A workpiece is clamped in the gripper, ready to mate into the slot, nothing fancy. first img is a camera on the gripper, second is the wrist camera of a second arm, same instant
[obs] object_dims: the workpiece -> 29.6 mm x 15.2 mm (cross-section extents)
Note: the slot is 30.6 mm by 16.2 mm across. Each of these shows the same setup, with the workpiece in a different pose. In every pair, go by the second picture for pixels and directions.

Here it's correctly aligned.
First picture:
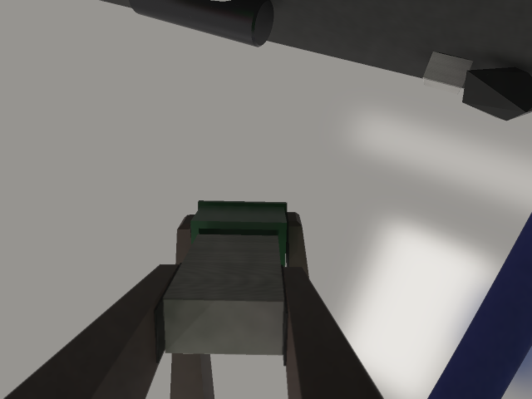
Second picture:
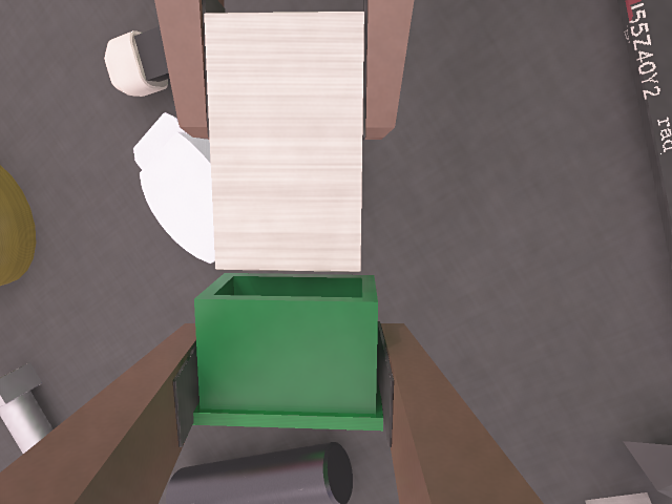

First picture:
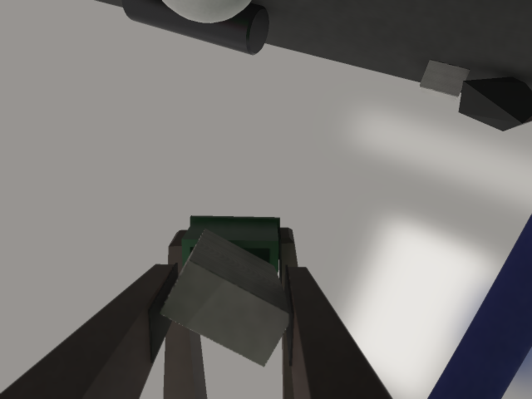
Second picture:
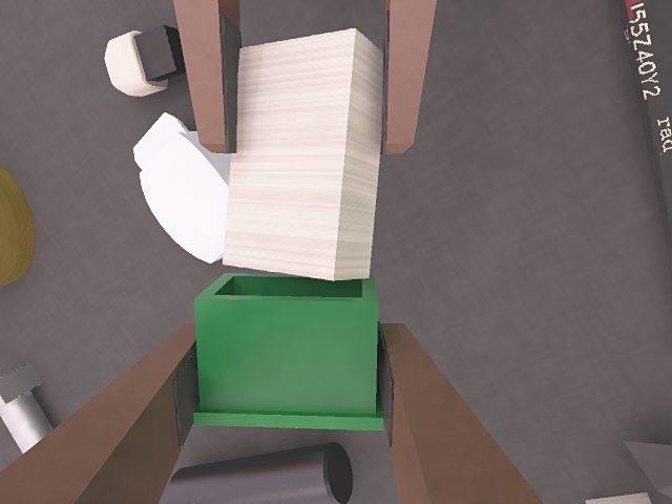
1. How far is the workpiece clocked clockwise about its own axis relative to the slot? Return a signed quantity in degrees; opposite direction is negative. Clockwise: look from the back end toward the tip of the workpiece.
28.9

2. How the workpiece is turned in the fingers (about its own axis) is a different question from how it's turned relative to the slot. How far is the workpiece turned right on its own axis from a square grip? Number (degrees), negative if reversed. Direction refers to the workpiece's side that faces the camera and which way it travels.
-28.6

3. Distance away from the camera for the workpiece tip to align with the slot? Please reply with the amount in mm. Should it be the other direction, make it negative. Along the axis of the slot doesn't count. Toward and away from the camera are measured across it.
-2

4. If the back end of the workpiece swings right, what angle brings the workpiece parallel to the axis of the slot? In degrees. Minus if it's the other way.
-5.6

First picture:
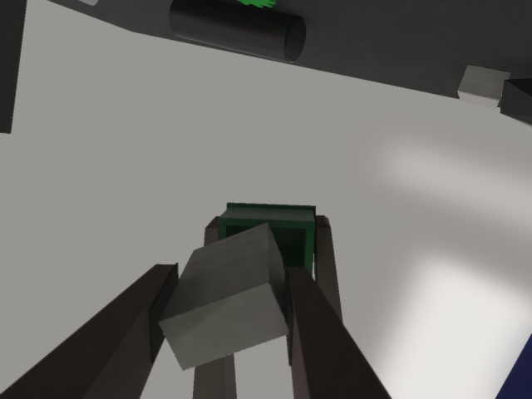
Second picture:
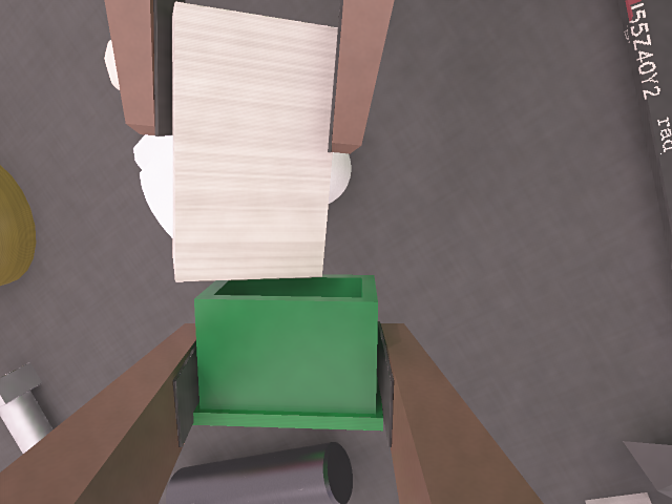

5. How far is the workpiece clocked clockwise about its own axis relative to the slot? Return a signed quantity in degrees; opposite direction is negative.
-22.6

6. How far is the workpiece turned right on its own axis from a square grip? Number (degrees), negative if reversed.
22.6

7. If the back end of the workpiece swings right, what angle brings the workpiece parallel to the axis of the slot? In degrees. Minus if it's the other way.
-4.1

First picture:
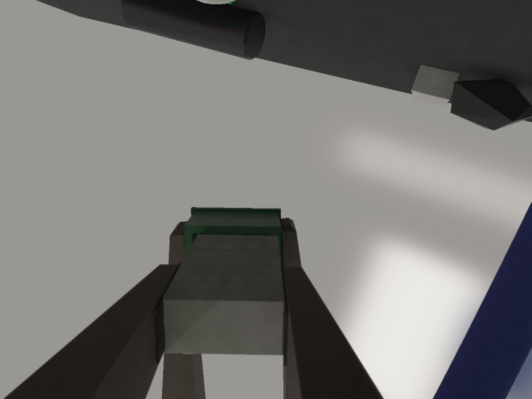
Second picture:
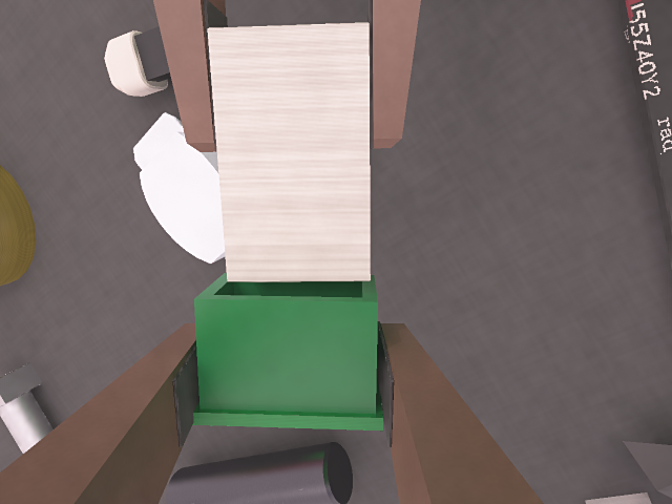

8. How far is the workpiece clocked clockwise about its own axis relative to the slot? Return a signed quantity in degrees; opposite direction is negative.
0.0

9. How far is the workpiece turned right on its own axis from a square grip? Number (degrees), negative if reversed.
0.0

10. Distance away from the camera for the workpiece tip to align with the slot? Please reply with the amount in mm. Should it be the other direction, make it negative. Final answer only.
-1

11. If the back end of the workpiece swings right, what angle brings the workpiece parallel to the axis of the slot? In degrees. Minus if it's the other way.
1.7

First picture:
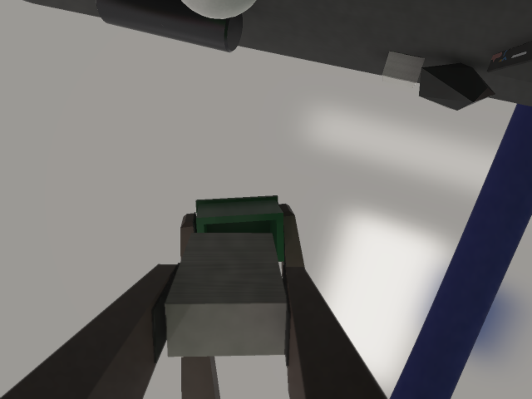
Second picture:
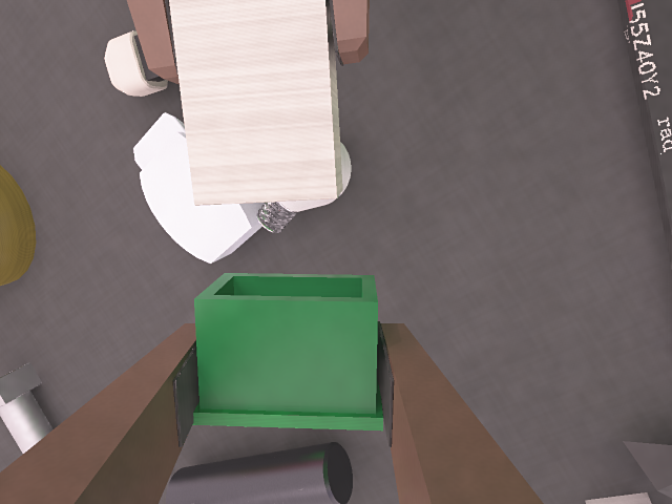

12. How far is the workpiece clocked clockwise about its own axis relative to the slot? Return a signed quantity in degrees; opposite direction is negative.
2.8

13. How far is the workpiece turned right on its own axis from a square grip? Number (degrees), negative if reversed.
-0.2

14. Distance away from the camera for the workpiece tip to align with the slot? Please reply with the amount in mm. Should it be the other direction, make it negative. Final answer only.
-3

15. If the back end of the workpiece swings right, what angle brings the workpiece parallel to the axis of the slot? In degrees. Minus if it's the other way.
3.8
